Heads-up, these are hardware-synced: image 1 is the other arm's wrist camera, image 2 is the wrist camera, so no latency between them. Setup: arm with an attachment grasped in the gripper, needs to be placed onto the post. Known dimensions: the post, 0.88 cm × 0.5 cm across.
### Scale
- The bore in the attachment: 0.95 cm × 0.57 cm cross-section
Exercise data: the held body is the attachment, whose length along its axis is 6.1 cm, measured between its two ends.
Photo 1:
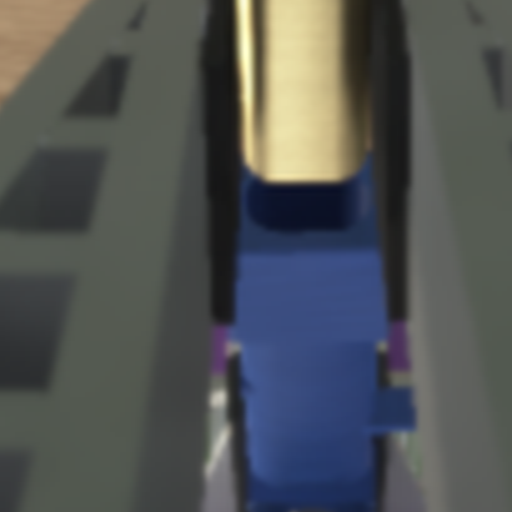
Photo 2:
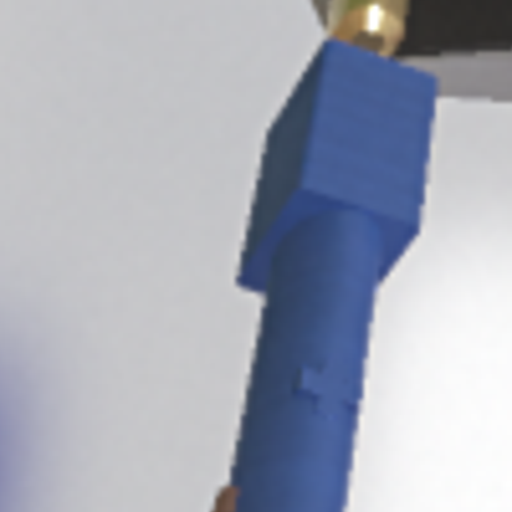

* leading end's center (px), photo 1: (307, 200)
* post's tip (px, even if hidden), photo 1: (306, 161)
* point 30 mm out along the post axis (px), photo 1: (309, 349)
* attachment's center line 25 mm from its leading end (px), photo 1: (309, 351)
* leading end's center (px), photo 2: (351, 105)
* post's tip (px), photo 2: (359, 55)
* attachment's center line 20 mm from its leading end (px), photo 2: (316, 319)
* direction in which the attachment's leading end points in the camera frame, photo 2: [0.00, -0.72, 0.69]
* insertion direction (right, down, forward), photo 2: [0.00, -0.72, 0.69]
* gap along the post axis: 5.3 mm
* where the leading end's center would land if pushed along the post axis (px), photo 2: (359, 55)
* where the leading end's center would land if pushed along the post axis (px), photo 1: (306, 161)
